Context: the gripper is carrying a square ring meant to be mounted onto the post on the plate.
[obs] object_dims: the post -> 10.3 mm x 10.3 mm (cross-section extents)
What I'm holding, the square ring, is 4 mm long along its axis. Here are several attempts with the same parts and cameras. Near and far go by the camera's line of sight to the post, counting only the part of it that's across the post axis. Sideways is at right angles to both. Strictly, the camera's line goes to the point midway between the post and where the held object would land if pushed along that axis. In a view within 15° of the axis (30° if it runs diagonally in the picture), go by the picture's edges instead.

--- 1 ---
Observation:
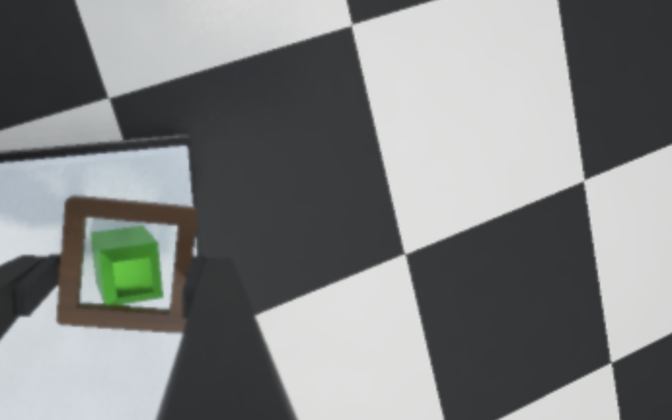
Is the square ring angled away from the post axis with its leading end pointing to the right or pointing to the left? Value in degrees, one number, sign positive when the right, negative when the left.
9.8
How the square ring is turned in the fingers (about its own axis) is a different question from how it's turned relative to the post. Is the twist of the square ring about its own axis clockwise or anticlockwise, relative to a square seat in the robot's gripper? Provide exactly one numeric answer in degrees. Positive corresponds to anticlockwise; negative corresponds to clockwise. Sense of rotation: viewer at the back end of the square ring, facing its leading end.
-5.2
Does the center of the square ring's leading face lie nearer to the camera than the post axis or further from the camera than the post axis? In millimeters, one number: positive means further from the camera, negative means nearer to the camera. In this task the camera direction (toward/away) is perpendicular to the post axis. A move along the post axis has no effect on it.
-4
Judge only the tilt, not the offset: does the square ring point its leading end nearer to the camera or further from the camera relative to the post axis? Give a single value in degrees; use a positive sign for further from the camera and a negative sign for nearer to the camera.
9.1
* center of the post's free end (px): [133, 277]
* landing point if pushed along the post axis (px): [126, 257]
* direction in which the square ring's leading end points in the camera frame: [-0.12, -0.13, 0.99]

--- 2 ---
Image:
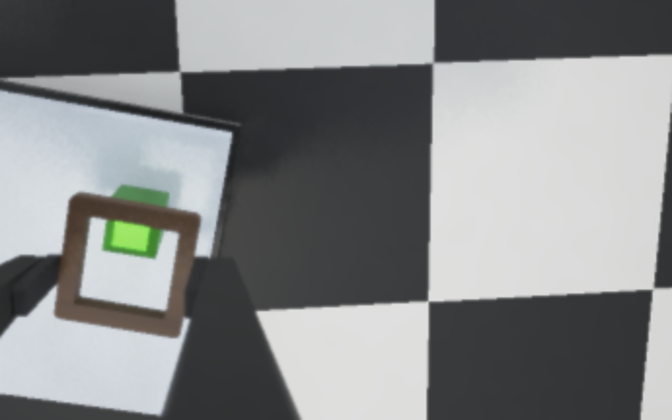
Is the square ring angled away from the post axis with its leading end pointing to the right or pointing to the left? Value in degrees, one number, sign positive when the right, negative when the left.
2.5
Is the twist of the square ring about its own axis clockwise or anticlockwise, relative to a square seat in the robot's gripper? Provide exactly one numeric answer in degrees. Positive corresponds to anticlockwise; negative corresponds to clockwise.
-9.7
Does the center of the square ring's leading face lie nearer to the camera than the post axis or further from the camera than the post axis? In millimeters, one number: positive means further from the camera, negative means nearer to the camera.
0
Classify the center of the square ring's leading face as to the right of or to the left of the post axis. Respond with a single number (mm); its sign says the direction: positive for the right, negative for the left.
2
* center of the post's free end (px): [131, 231]
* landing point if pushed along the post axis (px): [141, 238]
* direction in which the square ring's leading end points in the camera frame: [-0.02, -0.22, 0.98]

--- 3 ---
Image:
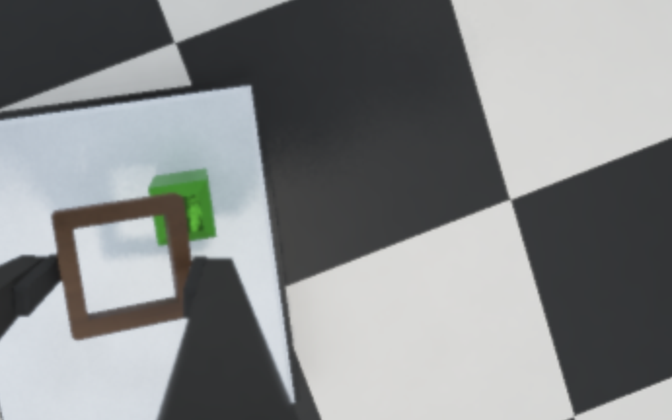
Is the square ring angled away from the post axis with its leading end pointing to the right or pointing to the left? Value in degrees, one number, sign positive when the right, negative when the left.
-12.8
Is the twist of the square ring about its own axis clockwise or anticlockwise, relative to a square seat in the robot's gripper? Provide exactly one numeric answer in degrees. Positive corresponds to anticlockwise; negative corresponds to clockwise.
8.1
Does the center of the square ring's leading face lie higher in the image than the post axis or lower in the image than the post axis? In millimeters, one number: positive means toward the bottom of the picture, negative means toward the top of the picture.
7
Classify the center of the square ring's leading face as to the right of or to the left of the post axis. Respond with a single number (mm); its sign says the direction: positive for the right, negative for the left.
-9
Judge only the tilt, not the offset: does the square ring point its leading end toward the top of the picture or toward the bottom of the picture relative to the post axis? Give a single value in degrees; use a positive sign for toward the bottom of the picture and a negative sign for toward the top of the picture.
3.6
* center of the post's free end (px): [182, 215]
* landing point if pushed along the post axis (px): [126, 258]
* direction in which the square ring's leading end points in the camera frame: [-0.32, -0.12, 0.94]

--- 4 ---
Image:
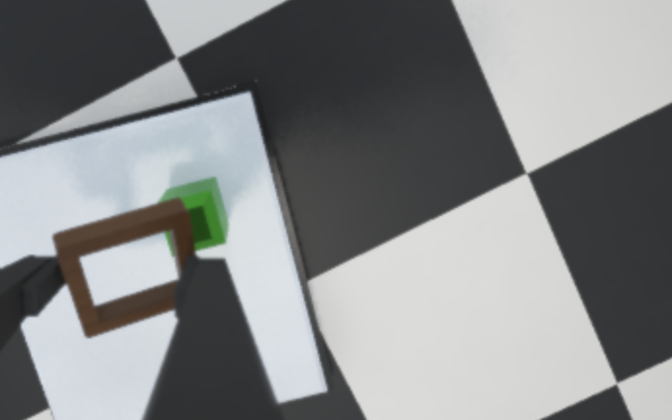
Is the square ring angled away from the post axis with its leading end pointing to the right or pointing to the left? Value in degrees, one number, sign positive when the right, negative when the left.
-31.7
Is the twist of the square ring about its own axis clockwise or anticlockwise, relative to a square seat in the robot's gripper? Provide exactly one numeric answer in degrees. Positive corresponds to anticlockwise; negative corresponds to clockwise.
4.7
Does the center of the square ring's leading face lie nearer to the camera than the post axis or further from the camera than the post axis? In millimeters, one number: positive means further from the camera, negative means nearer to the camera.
8
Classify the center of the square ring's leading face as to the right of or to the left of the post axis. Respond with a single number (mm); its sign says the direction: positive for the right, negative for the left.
-6
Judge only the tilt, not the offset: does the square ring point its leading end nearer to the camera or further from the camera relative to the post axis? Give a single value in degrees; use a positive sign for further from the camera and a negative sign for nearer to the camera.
-13.0
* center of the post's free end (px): [190, 226]
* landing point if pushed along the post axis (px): [138, 246]
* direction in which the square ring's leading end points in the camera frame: [-0.39, -0.59, 0.71]

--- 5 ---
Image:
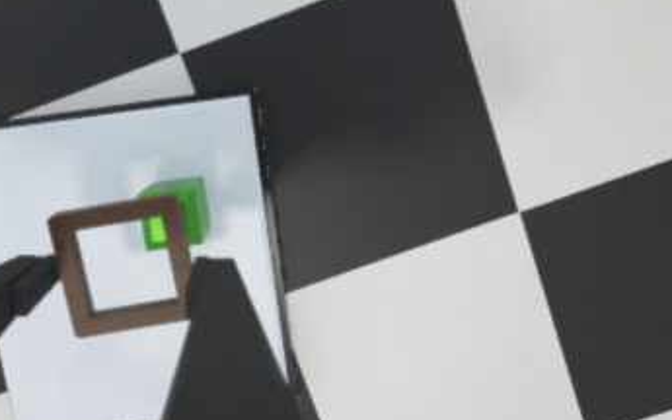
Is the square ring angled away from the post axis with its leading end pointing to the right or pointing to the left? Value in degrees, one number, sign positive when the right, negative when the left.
-1.7
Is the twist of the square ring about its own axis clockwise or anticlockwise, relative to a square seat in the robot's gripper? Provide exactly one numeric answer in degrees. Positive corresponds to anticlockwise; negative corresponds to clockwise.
10.7
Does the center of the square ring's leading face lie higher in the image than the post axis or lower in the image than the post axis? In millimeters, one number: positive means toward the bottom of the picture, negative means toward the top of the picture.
5
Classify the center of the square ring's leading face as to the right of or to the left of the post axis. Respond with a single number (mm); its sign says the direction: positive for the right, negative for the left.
-6
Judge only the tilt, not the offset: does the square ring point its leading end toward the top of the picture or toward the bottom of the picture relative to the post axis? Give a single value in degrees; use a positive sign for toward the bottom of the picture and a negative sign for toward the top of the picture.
-1.3
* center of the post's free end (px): [168, 222]
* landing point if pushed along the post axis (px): [137, 251]
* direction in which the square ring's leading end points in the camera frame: [-0.02, -0.22, 0.98]

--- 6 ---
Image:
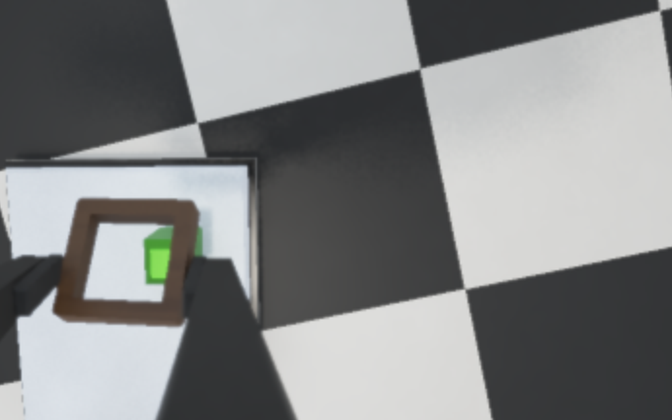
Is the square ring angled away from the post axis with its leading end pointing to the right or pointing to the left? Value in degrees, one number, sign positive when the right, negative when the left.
5.0
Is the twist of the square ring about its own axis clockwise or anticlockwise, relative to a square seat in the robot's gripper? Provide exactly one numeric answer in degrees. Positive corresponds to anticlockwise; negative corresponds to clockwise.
-5.0
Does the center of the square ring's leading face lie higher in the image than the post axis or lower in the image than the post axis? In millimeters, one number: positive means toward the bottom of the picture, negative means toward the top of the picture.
-8
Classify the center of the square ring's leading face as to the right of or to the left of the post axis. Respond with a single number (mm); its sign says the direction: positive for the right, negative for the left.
3
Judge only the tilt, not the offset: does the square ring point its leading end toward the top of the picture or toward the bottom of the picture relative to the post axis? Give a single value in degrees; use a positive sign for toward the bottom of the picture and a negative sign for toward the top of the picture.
33.6
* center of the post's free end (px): [165, 264]
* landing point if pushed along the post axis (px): [176, 229]
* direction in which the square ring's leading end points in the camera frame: [0.15, 0.42, 0.90]

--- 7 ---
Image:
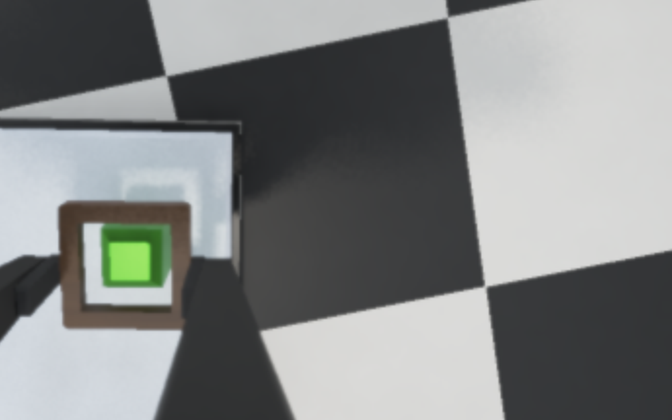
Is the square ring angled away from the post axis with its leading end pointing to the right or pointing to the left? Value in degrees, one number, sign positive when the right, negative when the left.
0.0
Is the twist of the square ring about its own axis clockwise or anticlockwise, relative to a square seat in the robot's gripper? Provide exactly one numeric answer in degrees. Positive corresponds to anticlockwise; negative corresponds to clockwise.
0.0
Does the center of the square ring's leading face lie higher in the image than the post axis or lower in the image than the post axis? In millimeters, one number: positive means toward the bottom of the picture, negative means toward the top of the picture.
0
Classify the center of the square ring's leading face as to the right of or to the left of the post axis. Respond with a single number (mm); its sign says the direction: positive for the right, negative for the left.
0
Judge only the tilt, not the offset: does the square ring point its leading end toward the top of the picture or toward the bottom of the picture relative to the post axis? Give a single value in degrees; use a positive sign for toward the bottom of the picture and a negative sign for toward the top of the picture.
0.0
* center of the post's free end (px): [129, 261]
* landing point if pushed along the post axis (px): [129, 261]
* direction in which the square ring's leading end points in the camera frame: [-0.02, -0.22, 0.98]

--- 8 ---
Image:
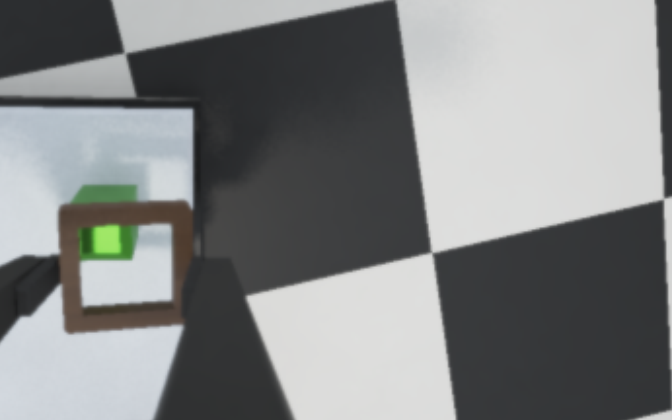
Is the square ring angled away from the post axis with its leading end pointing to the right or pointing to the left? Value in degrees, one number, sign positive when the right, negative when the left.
-7.7
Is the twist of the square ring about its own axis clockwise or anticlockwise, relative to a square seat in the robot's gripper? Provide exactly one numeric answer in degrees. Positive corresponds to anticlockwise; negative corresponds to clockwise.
-0.4
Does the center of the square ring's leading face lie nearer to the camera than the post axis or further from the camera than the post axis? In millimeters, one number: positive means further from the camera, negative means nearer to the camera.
2
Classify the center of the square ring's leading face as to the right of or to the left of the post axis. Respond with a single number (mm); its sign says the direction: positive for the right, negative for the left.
6
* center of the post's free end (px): [100, 235]
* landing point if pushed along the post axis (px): [128, 253]
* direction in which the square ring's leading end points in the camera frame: [-0.25, -0.27, 0.93]
